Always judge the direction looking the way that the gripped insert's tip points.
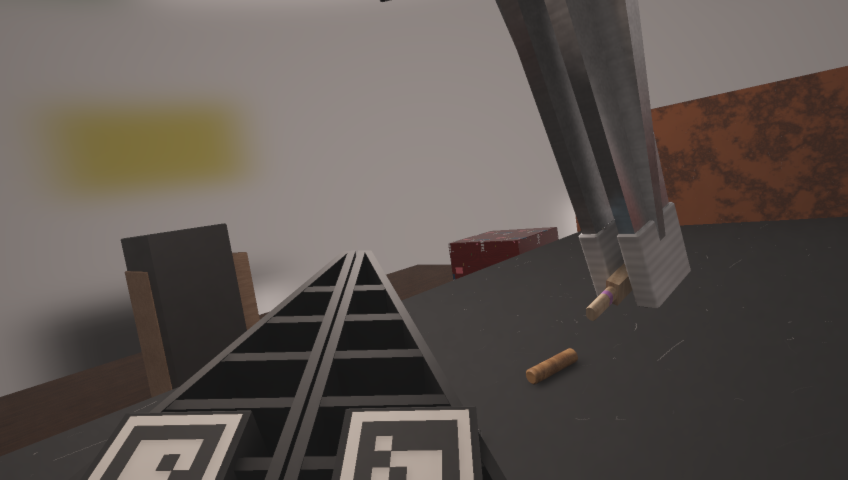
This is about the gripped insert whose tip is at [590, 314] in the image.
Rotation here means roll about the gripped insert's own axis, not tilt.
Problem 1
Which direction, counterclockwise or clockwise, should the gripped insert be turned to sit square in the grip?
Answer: clockwise
